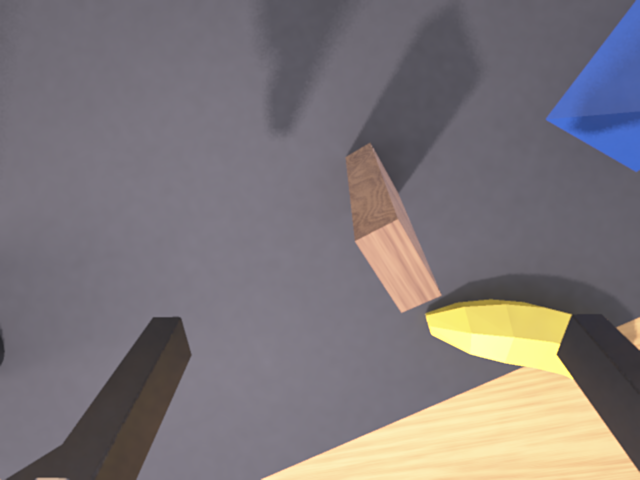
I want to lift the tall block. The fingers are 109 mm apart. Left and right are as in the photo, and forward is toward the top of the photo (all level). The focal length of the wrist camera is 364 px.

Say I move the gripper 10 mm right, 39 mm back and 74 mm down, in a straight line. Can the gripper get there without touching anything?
No

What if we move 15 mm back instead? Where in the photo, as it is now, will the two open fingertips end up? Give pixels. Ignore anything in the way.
[195, 371] and [547, 371]

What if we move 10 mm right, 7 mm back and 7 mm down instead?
[229, 340] and [577, 338]

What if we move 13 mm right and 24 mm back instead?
[240, 393] and [581, 394]

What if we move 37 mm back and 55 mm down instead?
[240, 312] and [471, 311]

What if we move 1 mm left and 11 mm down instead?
[195, 312] and [539, 310]
